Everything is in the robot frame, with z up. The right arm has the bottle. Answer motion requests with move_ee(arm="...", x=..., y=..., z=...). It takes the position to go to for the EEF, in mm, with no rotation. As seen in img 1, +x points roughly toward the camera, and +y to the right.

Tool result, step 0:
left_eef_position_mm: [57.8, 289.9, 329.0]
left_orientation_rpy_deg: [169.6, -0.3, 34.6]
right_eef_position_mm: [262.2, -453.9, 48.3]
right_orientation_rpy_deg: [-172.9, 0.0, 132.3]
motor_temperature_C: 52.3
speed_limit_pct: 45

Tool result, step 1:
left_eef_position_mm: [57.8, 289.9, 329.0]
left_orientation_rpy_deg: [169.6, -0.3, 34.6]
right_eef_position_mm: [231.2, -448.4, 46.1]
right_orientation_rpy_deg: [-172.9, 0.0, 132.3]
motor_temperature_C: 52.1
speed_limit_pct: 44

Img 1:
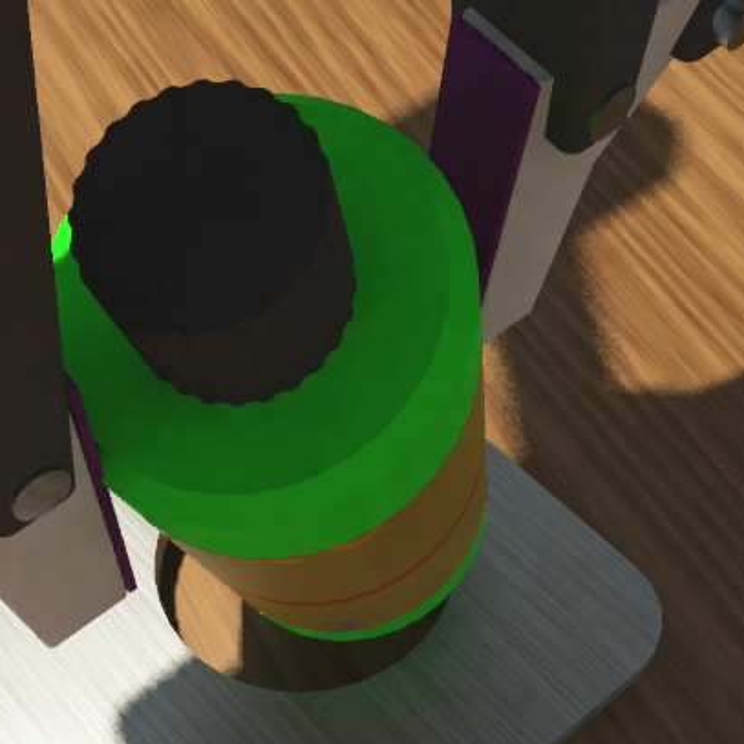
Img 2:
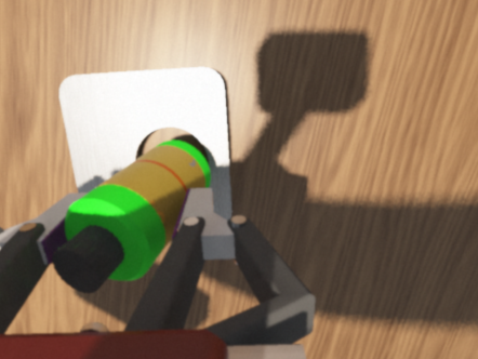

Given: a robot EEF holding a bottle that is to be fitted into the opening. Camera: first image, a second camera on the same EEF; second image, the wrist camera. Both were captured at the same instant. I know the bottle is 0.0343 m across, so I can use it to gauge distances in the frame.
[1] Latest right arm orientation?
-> [-172.9, 0.0, 132.3]

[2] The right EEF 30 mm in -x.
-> move_ee(arm="right", x=201.2, y=-448.4, z=46.1)

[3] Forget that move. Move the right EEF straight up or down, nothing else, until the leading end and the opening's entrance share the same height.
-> move_ee(arm="right", x=231.2, y=-448.4, z=38.8)

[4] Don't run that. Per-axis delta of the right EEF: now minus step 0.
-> [-31.0, 5.5, -2.2]
